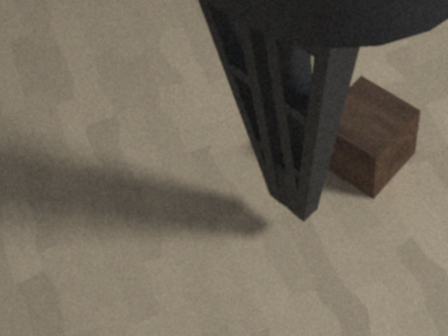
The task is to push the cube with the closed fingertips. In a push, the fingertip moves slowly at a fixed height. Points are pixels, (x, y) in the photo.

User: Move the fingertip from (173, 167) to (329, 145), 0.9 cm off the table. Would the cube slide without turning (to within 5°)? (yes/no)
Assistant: yes
